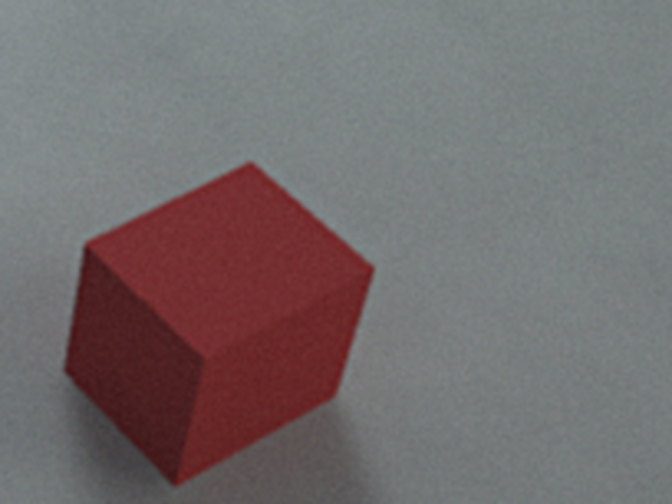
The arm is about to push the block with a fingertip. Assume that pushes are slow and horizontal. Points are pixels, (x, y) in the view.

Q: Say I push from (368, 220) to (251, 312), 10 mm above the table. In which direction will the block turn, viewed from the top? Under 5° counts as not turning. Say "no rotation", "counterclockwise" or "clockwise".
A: no rotation

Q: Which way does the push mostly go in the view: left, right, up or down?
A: left
